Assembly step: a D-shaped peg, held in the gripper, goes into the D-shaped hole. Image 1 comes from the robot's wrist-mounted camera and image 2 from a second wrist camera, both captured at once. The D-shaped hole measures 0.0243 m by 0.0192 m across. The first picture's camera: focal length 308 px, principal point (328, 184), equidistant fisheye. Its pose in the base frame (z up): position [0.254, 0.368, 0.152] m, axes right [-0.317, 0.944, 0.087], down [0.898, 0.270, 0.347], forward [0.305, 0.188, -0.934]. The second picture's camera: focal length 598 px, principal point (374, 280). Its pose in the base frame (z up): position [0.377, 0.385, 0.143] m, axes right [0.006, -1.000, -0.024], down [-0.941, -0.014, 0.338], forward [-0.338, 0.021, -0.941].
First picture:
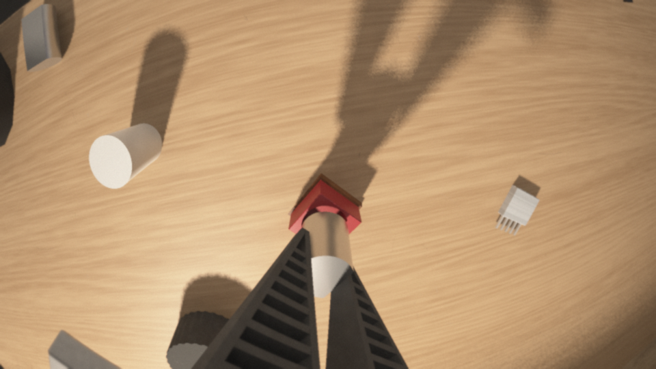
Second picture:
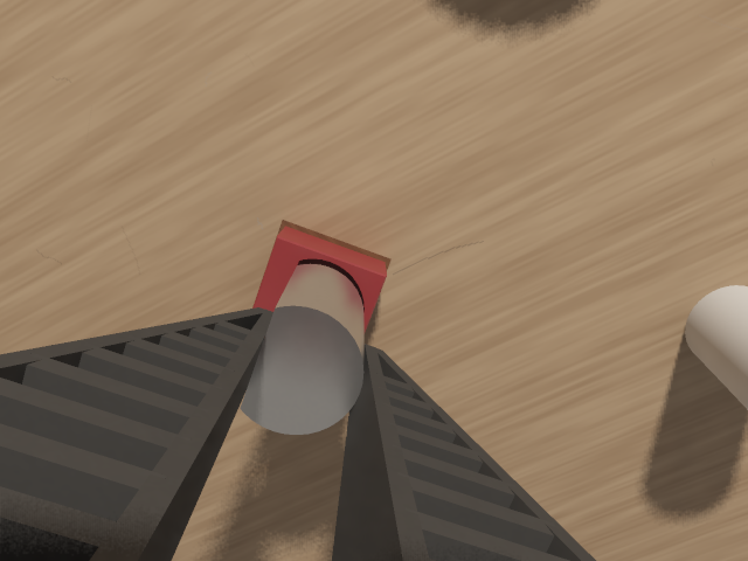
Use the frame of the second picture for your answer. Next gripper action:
It's lined up and straight, so slide it straight in.
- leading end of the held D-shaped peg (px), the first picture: (324, 232)
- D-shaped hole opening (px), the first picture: (324, 226)
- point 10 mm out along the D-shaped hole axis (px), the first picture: (324, 237)
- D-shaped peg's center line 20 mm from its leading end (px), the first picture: (325, 256)
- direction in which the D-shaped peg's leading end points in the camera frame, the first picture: [-0.02, -0.43, 0.90]
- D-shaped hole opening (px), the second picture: (313, 308)
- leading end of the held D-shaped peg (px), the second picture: (311, 315)
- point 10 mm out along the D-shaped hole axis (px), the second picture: (309, 321)
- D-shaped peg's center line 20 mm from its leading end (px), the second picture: (302, 344)
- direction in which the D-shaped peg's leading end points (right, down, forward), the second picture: [-0.02, -0.24, 0.97]
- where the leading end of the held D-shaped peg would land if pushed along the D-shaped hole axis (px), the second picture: (313, 308)
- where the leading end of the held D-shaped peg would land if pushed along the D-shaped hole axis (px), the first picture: (324, 226)
